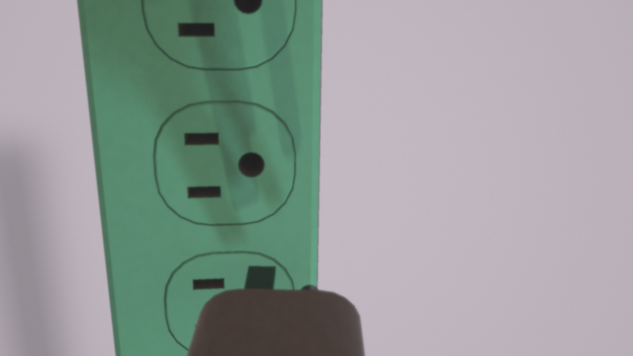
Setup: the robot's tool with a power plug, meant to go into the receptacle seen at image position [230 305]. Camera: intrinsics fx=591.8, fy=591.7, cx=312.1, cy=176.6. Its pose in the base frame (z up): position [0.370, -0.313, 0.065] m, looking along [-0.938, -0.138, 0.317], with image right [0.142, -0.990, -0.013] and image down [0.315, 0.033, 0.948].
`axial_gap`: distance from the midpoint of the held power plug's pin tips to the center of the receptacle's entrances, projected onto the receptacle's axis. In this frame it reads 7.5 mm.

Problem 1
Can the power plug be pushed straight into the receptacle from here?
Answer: No. Tilt the power plug's rear end 7° right and 3° towards the camera, pivoting on its tip. Shift the power plug 13 mm left and 7 mm away from the camera. Then guide it straight in.
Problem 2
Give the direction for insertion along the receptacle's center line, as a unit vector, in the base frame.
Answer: [-1.00, -0.03, 0.00]
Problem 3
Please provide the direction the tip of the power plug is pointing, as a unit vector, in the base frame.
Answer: [-0.99, -0.14, -0.06]
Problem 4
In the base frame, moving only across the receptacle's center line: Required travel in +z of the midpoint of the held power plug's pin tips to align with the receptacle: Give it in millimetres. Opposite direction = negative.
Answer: 8
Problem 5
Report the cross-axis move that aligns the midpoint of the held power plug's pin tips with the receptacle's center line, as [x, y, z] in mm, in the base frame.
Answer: [-0.4, 13.0, 7.5]
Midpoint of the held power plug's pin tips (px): [284, 291]
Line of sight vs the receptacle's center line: 31°
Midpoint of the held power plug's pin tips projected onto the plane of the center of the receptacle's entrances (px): [282, 276]
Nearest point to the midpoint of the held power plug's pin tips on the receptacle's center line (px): [229, 322]
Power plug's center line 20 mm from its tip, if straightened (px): [291, 340]
